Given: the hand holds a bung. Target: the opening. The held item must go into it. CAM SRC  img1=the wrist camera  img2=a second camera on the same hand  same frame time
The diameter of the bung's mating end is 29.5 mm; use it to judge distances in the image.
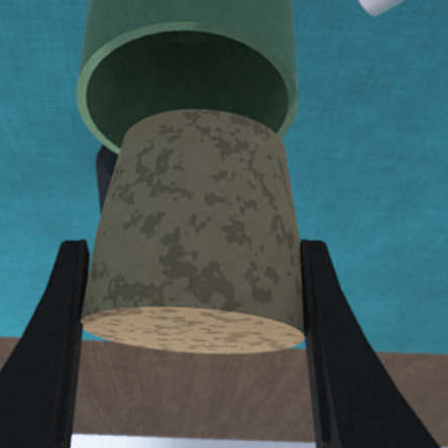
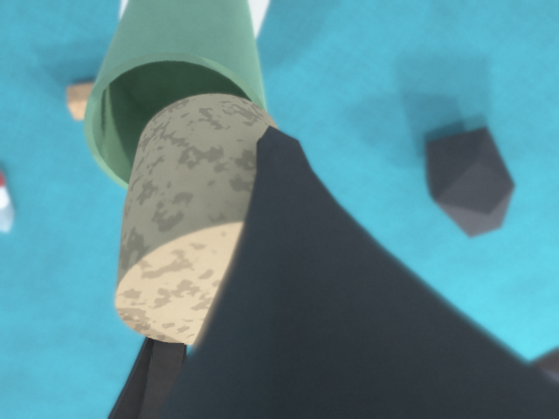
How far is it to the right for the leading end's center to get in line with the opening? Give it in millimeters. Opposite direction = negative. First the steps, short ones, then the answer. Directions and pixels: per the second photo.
Leading end at (211, 153), opening at (180, 139)
Gap along the axis ≈ 4.3 mm
Pushed straight in, it lands at (211, 139)
Its miss has a component of 31.4 px to the right
Scale that way ≈ 5.6 px/mm
Offset = 31.4 / 5.6 = 5.6 mm
Answer: -5.6
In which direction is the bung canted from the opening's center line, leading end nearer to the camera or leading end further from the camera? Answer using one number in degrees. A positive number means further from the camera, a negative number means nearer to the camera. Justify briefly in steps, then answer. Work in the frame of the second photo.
Leading end at (211, 153)
20 mm back along its center line: (228, 244)
If it were straight, that would be at (211, 236)
The difference has a component of 8.9 px further from the camera
At about 4.67 px/mm, that's 8.9 / 4.67 = 1.9 mm
Its tail end leans asin(1.9 / 20) = 5° that way, so its leading end points nearer to the camera
Answer: -5
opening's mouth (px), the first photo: (187, 108)
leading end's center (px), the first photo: (203, 152)
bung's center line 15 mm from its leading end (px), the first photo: (197, 244)
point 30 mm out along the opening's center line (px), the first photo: (180, 292)
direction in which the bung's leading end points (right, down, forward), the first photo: [0.06, -0.96, 0.28]
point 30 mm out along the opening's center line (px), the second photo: (167, 269)
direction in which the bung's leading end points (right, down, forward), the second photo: [-0.22, -0.76, 0.62]
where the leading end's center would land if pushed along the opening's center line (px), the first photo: (204, 130)
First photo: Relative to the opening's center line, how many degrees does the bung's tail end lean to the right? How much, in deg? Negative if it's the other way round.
-2
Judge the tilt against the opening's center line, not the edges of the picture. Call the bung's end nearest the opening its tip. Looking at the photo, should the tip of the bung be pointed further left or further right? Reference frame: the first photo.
It should be pointed further left.
